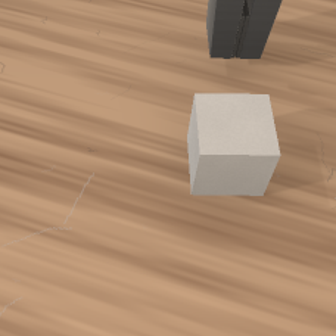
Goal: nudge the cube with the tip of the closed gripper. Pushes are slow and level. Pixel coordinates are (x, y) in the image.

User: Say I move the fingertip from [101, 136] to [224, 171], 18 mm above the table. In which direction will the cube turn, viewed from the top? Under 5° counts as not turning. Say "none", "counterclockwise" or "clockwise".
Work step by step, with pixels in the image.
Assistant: In the image, it goes mostly right.
The center of mass is at [229, 145]. Projected to the push's height, it's at [232, 134].
The push's line passes below the center of mass.
Pushing right, below the center of mass, turns it counterclockwise.
Answer: counterclockwise
